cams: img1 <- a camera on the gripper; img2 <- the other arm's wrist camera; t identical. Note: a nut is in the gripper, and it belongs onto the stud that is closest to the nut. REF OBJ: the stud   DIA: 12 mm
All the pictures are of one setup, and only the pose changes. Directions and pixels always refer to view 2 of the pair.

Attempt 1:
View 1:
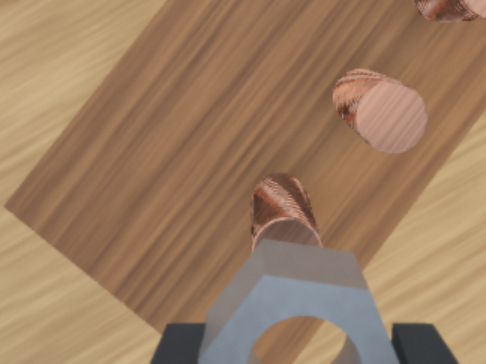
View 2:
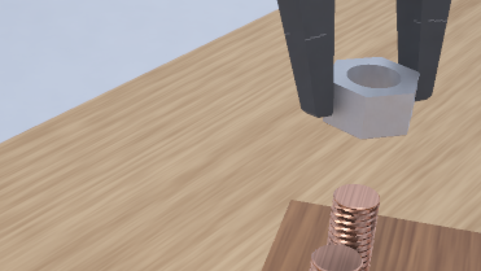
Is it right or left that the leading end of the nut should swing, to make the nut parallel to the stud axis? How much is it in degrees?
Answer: 0°

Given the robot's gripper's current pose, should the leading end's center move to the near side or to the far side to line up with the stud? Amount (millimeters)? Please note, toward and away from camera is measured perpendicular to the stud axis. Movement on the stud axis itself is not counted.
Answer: 0.0 mm

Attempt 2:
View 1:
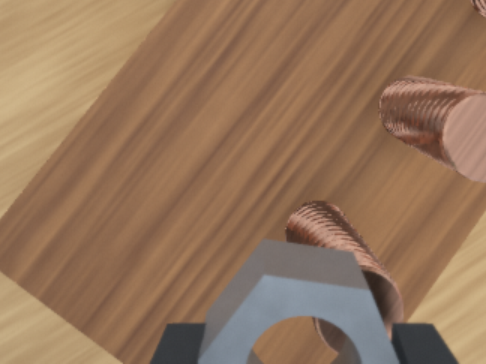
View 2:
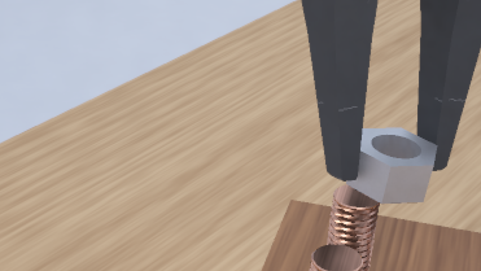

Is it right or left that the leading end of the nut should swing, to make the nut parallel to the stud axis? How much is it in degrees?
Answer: Right, 4°

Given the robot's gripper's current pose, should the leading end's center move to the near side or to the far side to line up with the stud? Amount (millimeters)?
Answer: Near side, 4.7 mm

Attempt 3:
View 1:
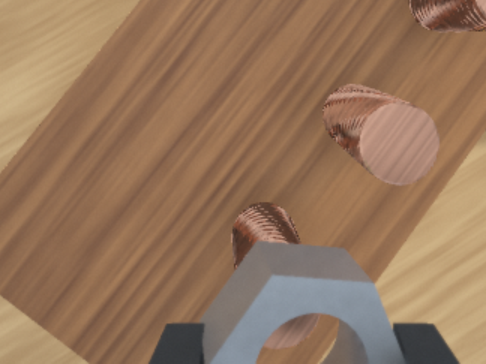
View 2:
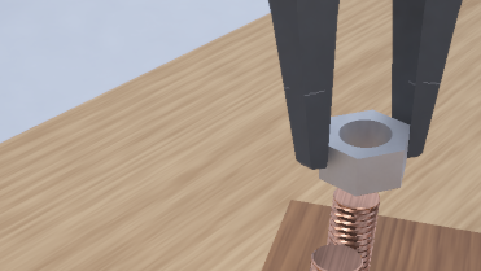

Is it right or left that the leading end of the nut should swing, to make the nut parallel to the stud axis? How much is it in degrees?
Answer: Left, 4°

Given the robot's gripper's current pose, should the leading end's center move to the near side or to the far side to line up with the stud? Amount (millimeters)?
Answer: Far side, 1.6 mm

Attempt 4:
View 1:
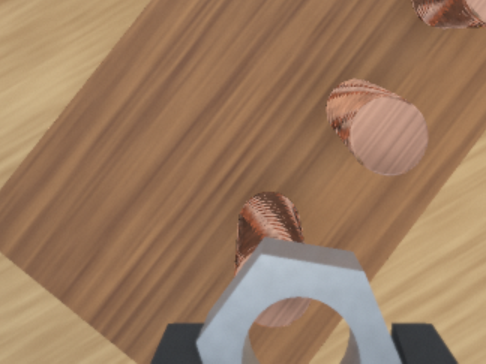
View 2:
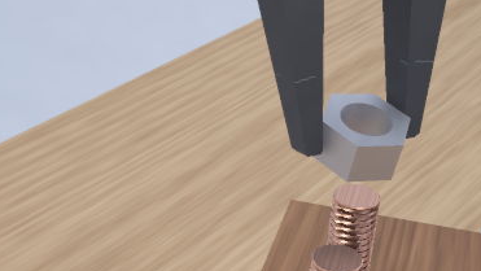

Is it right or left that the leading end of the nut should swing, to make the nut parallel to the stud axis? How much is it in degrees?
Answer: Right, 8°

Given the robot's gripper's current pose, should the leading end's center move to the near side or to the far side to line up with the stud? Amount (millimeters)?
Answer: Far side, 2.2 mm

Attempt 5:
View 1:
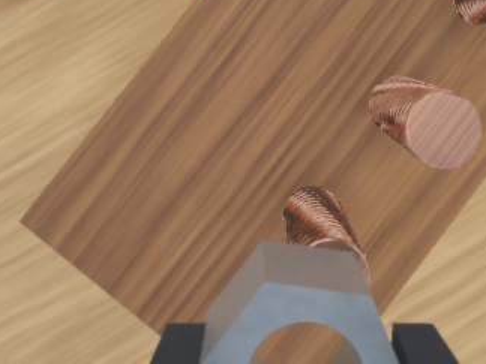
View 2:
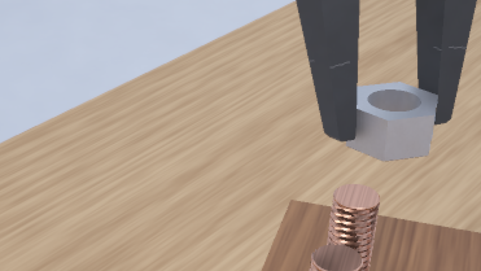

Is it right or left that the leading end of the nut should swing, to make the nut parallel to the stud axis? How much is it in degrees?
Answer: Left, 3°

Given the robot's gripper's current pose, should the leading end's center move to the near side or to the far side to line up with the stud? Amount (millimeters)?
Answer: Near side, 2.7 mm

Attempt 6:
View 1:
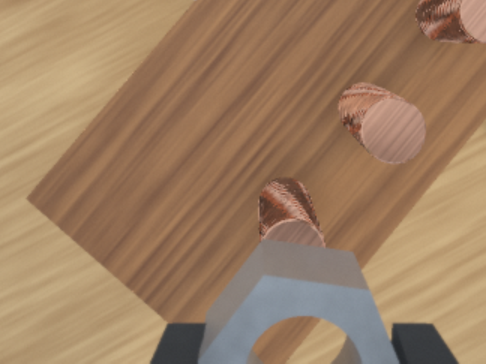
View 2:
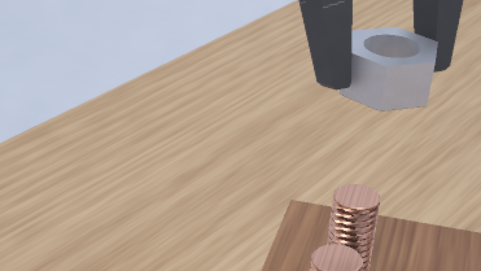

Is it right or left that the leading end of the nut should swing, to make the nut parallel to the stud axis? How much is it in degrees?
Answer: 0°

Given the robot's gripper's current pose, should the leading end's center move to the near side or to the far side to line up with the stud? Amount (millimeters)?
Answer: Far side, 1.6 mm
